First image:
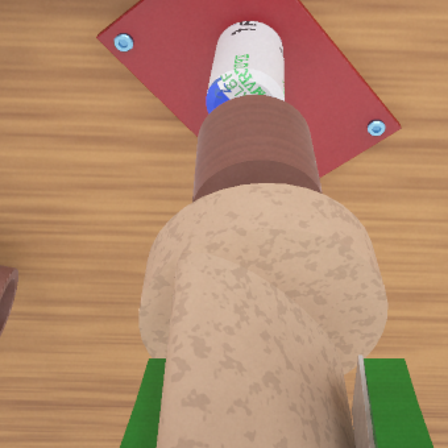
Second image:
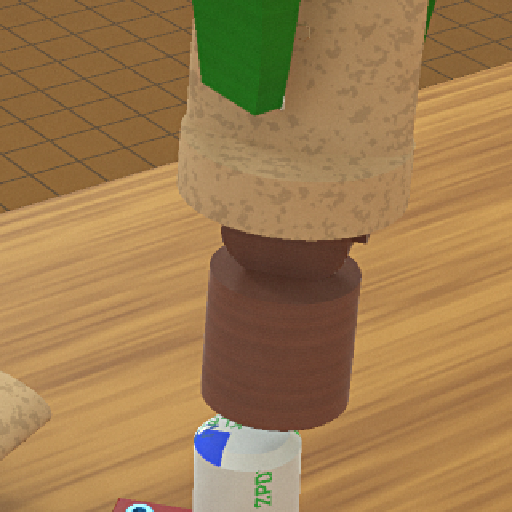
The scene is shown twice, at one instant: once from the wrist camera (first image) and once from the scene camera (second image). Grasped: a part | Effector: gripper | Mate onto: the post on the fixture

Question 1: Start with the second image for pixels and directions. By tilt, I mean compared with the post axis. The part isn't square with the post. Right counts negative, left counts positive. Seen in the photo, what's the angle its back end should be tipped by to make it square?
3°

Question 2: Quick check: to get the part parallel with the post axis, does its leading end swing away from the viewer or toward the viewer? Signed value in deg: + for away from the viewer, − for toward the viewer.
2

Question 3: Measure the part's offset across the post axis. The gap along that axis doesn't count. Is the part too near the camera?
Yes
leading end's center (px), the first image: (254, 142)
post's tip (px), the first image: (244, 107)
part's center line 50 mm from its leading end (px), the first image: (265, 339)
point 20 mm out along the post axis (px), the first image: (240, 160)
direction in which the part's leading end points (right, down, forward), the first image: [-0.07, -0.48, 0.87]
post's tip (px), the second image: (247, 430)
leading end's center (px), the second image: (274, 393)
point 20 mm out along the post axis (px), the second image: (250, 327)
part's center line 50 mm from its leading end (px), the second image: (299, 116)
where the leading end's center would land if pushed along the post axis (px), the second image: (273, 436)
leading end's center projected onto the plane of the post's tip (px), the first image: (255, 121)
